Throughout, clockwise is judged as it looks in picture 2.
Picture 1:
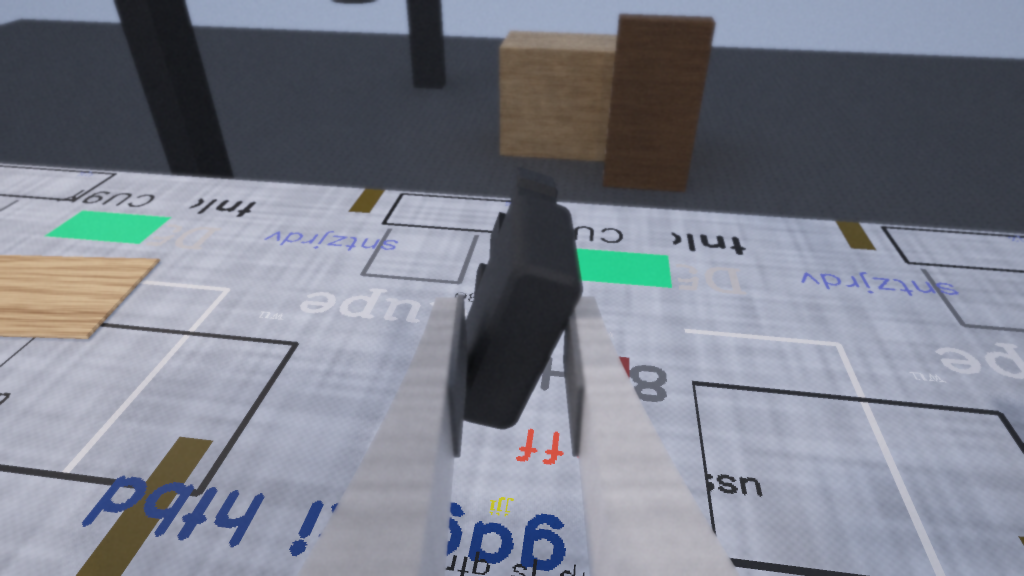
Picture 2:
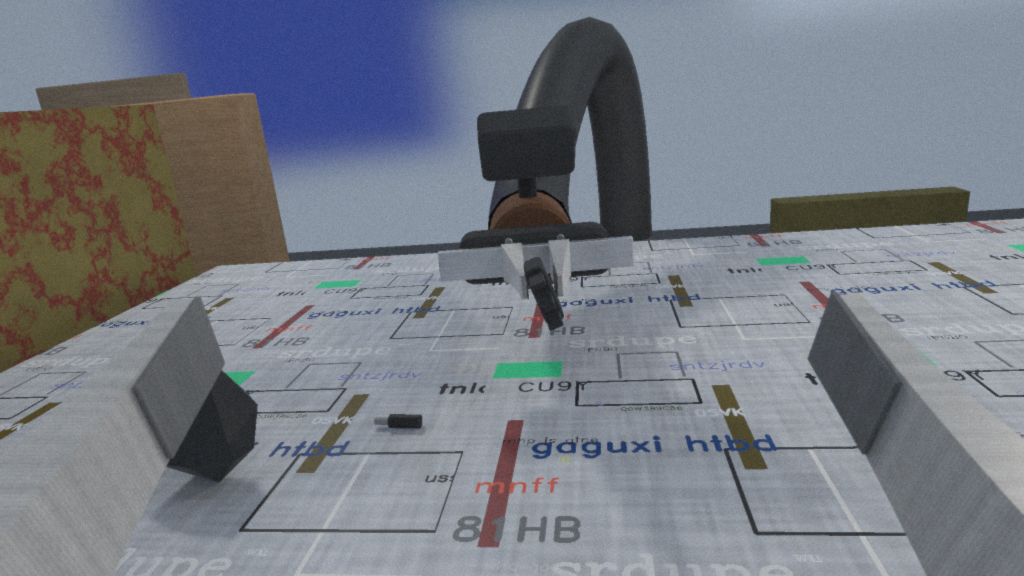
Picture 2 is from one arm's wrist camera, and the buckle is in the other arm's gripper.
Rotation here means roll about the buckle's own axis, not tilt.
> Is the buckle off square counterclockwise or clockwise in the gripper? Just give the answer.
Counterclockwise

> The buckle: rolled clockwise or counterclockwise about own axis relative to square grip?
Counterclockwise
